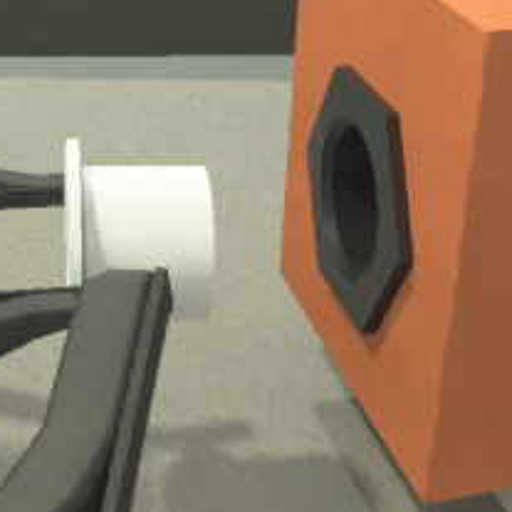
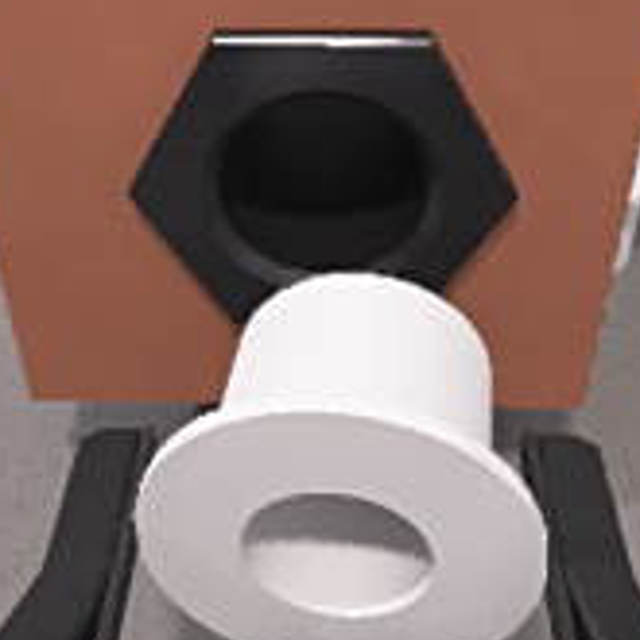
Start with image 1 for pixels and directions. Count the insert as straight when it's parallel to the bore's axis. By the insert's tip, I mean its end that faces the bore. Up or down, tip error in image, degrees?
Down 3.3°

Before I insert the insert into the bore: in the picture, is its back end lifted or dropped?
Lifted

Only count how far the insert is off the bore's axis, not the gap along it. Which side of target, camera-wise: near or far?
Near.

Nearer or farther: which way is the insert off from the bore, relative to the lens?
Nearer

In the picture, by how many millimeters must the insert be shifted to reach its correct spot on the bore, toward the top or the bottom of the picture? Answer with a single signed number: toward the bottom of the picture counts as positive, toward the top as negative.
-6.3 mm

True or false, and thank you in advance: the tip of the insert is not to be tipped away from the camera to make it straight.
False

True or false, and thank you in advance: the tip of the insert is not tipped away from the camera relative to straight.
True

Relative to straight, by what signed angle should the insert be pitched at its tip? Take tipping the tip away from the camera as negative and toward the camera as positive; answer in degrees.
-5.5°
